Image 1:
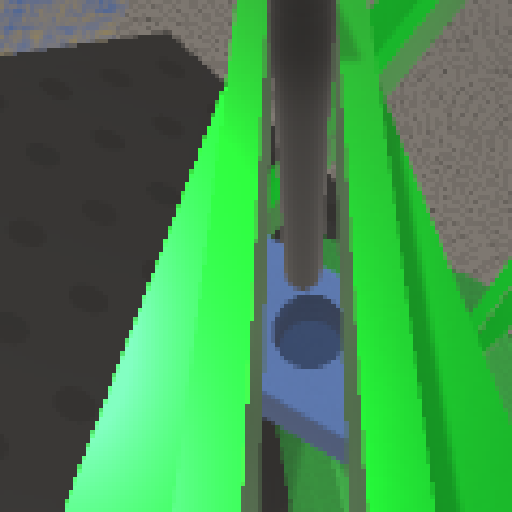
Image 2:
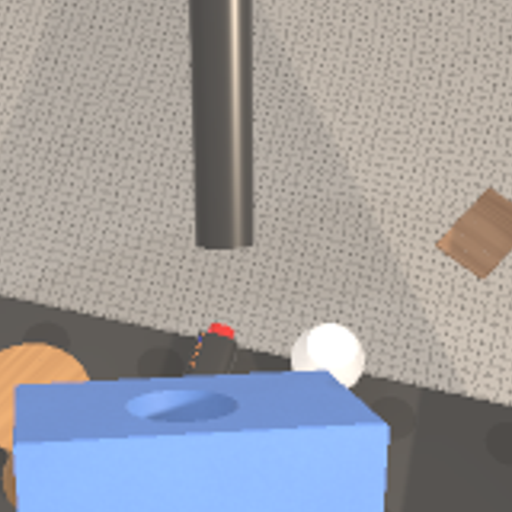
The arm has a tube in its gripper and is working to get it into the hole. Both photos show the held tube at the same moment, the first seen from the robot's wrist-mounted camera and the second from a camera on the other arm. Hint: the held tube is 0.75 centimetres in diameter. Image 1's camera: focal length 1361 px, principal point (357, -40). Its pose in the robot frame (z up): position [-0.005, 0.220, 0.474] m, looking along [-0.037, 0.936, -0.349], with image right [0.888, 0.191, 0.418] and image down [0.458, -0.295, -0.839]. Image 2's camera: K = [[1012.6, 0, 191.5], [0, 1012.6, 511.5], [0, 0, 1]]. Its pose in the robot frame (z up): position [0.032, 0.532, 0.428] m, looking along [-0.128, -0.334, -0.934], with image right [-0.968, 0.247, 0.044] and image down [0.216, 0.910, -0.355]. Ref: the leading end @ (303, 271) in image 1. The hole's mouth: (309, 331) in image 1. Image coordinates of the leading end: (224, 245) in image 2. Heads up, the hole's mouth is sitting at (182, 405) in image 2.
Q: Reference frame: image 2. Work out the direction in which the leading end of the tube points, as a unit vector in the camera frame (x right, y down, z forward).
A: [0.03, 0.93, 0.37]

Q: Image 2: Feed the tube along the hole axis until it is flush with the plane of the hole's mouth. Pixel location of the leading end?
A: (224, 416)

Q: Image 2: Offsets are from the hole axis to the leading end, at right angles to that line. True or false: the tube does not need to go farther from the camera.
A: False

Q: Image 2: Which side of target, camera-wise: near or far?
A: Near.

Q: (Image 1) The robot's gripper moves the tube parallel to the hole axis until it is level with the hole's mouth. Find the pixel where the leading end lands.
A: (304, 294)

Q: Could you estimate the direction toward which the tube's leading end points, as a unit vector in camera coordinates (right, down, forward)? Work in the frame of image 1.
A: [-0.04, 0.41, 0.91]

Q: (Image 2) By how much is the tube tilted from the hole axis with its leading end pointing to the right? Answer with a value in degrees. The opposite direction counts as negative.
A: 1

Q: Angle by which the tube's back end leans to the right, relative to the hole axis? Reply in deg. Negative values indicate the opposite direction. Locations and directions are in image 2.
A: -1

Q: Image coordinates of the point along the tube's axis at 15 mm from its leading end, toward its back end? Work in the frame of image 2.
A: (222, 119)

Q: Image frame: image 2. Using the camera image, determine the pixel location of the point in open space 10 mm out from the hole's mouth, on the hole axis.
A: (181, 335)

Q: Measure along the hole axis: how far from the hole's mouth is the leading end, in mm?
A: 22.7 mm

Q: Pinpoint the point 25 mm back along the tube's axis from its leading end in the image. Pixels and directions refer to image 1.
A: (303, 243)

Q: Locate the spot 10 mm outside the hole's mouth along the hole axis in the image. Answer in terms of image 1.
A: (309, 322)

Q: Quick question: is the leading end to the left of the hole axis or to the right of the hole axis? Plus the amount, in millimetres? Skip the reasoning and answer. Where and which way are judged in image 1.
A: 1.3 mm left

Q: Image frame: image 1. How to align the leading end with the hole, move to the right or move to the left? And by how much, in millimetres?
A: 1.3 mm right
